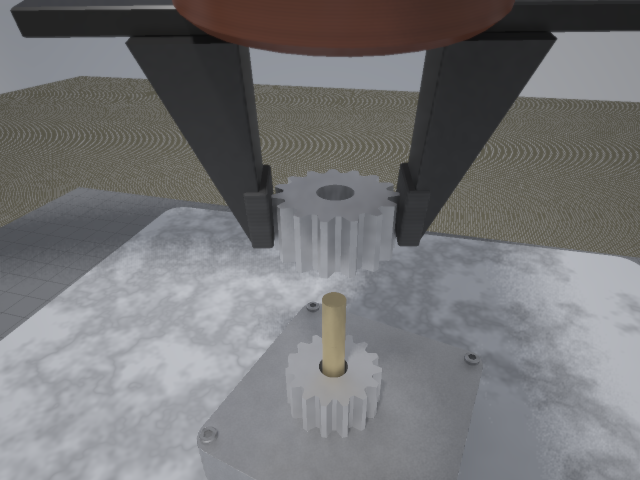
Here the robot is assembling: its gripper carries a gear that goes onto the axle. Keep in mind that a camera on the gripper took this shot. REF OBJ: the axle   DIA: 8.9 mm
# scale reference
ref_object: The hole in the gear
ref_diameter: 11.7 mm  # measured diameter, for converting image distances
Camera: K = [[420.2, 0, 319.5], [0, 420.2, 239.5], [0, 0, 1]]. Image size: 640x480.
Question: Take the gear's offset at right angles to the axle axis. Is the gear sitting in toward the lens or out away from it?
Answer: in
